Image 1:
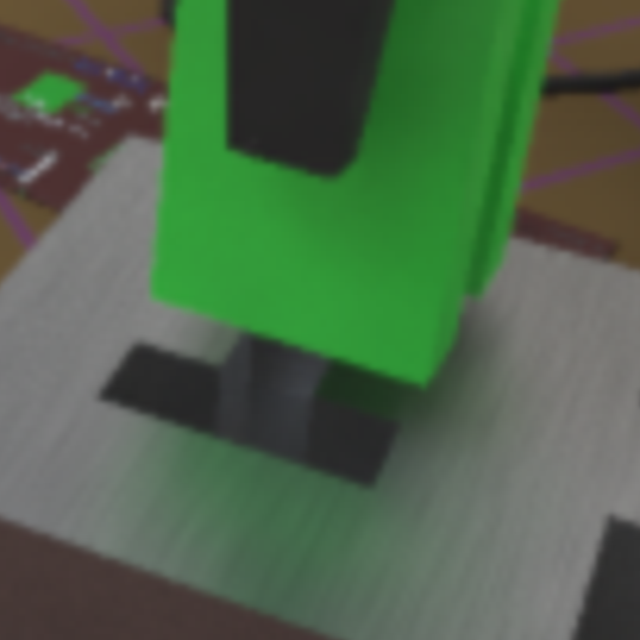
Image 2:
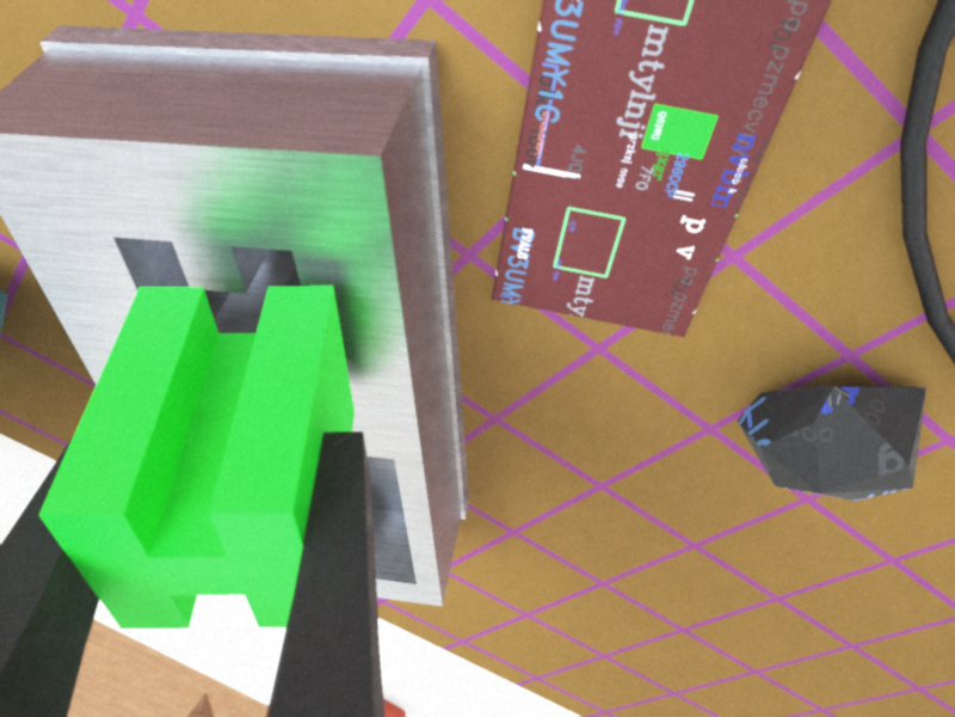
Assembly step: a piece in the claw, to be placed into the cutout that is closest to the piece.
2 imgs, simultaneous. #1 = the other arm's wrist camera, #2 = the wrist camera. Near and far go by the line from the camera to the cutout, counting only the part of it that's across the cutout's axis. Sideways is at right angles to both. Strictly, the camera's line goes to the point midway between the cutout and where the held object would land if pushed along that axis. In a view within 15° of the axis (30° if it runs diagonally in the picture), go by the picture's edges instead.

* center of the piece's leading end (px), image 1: (333,279)
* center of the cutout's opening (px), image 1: (282,352)
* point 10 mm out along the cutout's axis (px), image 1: (287,292)
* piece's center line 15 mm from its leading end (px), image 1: (350,174)
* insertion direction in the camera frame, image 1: [-0.03, 0.80, 0.59]
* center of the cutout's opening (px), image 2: (225,313)
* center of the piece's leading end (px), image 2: (255,354)
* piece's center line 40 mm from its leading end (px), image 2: (210,528)
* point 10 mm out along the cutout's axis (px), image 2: (206,348)
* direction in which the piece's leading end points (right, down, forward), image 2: [-0.01, -0.72, 0.70]
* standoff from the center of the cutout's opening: 7.3 mm
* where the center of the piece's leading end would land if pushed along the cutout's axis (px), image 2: (268,329)
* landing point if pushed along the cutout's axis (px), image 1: (329,322)
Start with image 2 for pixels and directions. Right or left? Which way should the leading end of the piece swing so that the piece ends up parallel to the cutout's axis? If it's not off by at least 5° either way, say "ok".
right
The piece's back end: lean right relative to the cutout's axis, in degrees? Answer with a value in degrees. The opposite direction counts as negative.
8
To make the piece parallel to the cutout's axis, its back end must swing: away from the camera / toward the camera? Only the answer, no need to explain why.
away
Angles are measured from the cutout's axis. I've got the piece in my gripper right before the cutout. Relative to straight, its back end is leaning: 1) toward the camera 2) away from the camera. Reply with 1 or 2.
1
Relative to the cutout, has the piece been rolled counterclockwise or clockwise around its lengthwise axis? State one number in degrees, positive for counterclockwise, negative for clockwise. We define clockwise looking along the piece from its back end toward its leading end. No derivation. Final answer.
-2
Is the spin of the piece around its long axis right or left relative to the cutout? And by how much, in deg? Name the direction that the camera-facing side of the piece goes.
right, 2°
